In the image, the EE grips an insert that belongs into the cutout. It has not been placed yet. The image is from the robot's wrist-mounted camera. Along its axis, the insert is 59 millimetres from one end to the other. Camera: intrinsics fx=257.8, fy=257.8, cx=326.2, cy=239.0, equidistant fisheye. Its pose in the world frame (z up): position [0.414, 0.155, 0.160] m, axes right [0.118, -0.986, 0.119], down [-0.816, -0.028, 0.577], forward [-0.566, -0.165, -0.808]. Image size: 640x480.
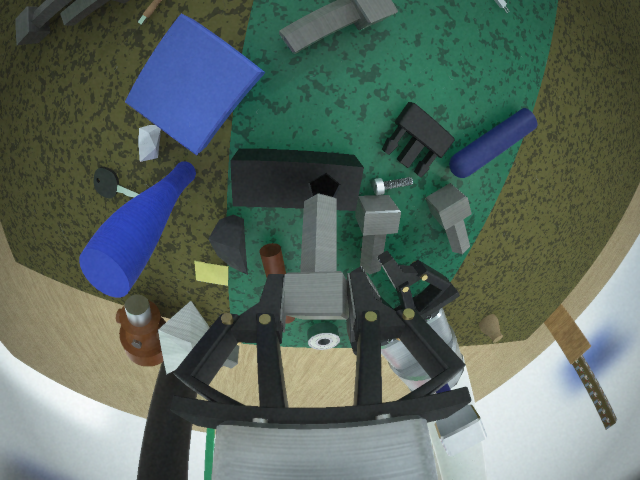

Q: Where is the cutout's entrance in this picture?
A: [324, 189]
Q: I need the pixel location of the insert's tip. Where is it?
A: [321, 200]
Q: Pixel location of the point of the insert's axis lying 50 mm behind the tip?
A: [318, 298]
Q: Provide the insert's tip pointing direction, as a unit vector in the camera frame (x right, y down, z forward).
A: [0.01, -0.93, 0.37]
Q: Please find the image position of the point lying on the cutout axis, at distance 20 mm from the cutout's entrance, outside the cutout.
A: [328, 205]
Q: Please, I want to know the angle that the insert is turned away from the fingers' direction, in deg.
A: 30.8 deg
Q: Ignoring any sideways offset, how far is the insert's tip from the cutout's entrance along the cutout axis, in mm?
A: 16 mm
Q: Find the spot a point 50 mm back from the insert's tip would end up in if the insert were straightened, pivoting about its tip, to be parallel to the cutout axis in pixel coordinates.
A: [335, 264]
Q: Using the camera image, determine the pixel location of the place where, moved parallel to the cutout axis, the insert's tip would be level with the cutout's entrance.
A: [318, 187]
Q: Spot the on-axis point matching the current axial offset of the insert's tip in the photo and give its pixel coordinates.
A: [327, 201]
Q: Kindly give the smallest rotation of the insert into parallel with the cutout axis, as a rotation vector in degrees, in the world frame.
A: [3, 34, 0]
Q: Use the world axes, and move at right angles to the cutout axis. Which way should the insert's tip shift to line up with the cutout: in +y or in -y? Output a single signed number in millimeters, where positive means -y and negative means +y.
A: +3
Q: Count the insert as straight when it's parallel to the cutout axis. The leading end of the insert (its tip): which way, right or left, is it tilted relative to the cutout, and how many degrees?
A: Right, 13.0°
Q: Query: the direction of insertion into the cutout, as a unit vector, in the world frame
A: [0.00, 0.00, -1.00]
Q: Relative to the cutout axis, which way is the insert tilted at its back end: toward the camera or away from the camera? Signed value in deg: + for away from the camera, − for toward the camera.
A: +31.5
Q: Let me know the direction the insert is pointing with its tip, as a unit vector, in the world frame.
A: [0.55, -0.05, -0.83]
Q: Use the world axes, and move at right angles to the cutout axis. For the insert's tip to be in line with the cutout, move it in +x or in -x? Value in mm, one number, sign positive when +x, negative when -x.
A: -1
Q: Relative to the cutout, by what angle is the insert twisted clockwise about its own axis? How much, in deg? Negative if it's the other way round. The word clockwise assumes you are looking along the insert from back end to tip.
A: -19.2
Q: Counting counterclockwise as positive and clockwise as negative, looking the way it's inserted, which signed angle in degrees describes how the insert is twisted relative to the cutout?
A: 19.2°
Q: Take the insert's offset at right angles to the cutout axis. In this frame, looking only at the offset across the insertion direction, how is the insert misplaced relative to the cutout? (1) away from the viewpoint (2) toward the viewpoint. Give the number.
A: 2
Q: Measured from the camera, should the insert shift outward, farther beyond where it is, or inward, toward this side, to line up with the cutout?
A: Outward
